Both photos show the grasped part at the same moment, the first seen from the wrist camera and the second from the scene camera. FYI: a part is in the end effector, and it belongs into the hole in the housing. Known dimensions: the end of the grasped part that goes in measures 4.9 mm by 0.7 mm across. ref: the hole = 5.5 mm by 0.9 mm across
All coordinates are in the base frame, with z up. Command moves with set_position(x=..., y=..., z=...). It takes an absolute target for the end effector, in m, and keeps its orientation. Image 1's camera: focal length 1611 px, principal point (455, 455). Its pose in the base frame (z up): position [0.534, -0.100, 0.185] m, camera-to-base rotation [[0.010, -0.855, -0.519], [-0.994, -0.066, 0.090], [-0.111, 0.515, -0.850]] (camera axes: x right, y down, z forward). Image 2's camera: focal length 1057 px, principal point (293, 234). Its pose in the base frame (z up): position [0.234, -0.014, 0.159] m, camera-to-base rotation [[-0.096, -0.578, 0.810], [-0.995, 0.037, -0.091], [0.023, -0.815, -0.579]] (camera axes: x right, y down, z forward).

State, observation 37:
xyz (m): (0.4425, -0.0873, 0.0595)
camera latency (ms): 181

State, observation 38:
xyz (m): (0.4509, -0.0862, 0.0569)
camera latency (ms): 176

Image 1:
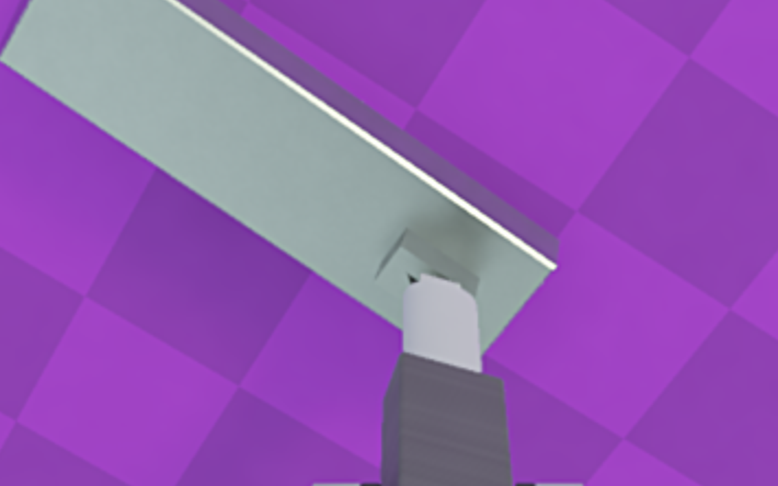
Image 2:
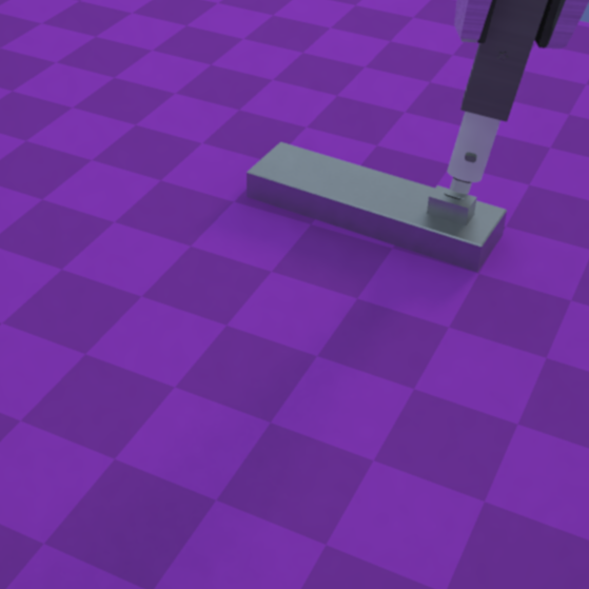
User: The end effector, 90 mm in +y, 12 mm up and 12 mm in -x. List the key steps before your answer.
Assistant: Now at (0.4509, -0.0862, 0.0569)
Move by (-0.0120, 0.0900, 0.0120)
x: 0.4509 - 0.0120 = 0.4389
y: -0.0862 + 0.0900 = 0.0038
z: 0.0569 + 0.0120 = 0.0689
Answer: set_position(x=0.4389, y=0.0038, z=0.0689)
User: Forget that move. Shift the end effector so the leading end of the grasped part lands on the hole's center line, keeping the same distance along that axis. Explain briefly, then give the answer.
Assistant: Now at (0.4509, -0.0862, 0.0569)
Move by (-0.0014, 0.0019, 0.0000)
x: 0.4509 - 0.0014 = 0.4495
y: -0.0862 + 0.0019 = -0.0843
z: 0.0569 + 0.0000 = 0.0569
Answer: set_position(x=0.4495, y=-0.0843, z=0.0569)
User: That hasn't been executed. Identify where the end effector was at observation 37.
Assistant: (0.4425, -0.0873, 0.0595)
